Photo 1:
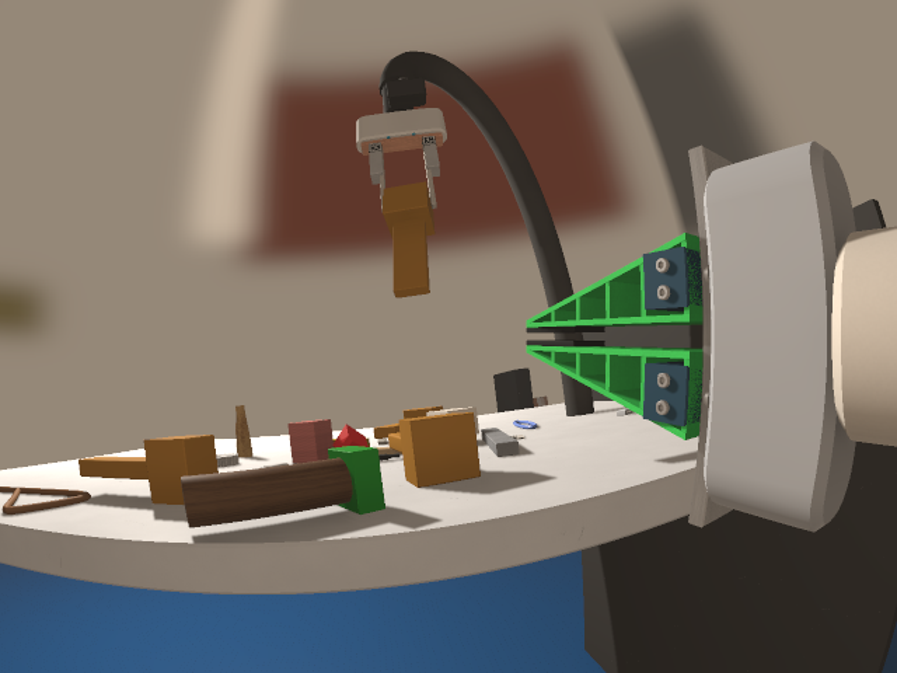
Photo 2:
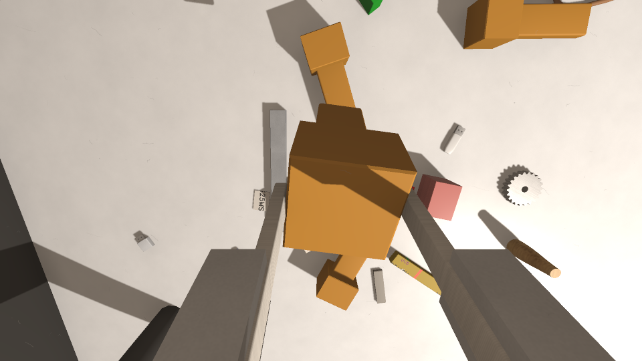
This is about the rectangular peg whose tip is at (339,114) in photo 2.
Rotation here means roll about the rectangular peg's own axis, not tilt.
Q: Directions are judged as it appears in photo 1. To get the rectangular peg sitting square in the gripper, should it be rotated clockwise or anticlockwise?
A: Clockwise

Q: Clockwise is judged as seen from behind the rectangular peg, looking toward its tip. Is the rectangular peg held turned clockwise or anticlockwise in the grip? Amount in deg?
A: 7 degrees clockwise

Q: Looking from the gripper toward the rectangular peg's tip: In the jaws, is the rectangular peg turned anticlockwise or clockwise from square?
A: Clockwise

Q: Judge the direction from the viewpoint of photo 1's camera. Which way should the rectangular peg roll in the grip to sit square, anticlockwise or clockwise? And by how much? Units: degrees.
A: 7 degrees clockwise
